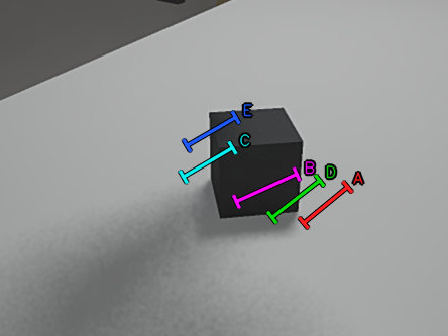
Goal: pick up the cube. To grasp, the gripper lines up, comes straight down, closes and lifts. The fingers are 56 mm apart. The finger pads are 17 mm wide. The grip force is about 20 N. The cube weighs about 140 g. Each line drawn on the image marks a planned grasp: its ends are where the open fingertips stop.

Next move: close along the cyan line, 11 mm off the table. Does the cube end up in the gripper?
No
